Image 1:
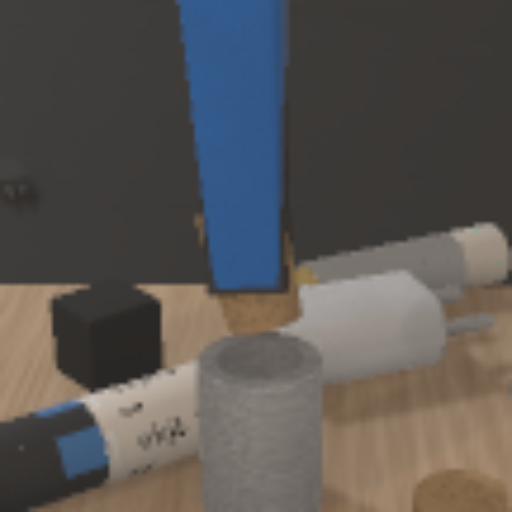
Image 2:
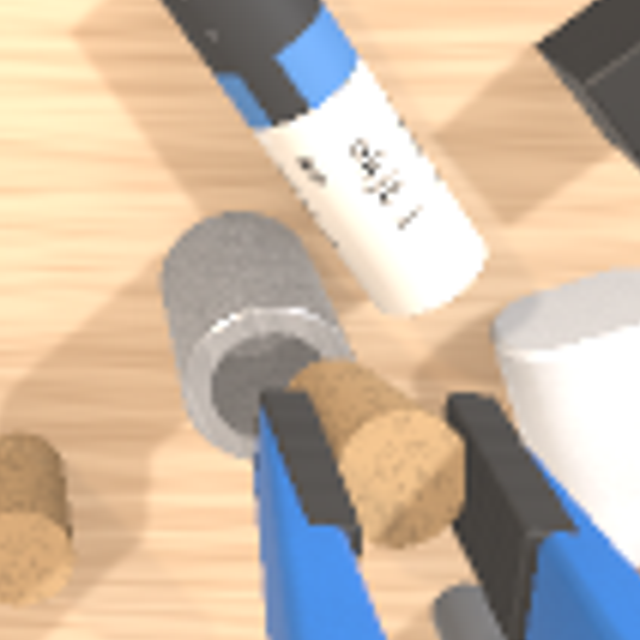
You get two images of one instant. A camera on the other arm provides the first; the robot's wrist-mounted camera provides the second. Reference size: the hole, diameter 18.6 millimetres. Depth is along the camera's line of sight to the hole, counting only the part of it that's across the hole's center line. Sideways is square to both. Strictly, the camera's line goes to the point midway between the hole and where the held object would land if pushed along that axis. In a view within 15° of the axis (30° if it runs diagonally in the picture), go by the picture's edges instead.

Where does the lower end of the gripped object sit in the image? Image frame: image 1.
x=264, y=320
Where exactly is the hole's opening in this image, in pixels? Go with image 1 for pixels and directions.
x=259, y=358
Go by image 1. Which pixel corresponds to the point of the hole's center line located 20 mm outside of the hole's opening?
x=257, y=272
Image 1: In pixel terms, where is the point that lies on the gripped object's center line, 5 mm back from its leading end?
x=259, y=299
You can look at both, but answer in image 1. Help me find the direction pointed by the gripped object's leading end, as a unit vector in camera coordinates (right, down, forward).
[0.23, 0.95, 0.23]
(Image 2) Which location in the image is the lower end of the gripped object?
x=333, y=412
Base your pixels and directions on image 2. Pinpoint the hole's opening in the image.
x=270, y=387
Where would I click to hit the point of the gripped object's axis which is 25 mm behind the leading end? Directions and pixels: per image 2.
x=401, y=478
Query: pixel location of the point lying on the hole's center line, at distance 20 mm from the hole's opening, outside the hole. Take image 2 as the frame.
x=295, y=463
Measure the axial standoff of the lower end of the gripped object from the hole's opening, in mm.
4.9 mm
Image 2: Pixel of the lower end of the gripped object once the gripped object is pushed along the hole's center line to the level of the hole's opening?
x=326, y=394
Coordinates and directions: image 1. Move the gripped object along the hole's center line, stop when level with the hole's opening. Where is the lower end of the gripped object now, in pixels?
x=265, y=340
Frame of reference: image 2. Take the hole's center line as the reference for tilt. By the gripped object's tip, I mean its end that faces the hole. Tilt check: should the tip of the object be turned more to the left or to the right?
right
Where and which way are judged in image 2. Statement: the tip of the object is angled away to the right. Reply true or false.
false
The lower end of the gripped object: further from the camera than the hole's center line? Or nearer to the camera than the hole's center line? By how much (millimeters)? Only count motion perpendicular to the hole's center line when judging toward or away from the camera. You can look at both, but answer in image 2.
Further, 4.1 mm
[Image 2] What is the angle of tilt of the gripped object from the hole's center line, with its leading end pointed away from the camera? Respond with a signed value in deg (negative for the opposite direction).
8
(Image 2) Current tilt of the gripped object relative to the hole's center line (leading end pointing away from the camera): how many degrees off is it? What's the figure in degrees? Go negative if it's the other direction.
8
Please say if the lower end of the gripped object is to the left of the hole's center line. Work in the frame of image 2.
No
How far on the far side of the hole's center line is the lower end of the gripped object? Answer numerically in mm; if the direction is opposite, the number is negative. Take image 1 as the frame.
8.5
